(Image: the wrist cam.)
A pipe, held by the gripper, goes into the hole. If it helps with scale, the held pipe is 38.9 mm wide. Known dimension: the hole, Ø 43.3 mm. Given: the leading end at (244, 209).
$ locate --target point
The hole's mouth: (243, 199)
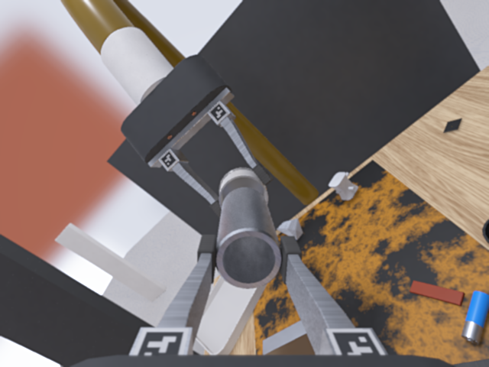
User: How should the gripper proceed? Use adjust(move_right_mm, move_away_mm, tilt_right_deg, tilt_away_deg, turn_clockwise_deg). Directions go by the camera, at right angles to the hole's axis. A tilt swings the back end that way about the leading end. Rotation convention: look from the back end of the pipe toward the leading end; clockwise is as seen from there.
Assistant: adjust(-0.3, 0.2, 0, 0, 0)
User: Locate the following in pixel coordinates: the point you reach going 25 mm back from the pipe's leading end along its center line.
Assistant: (245, 220)
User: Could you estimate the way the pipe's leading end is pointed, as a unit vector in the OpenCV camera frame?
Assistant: [-0.03, -0.26, 0.96]
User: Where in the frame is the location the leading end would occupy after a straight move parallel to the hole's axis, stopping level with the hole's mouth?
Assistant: (243, 199)
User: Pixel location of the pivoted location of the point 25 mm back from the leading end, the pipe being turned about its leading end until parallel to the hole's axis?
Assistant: (245, 220)
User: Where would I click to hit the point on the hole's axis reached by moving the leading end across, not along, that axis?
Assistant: (244, 209)
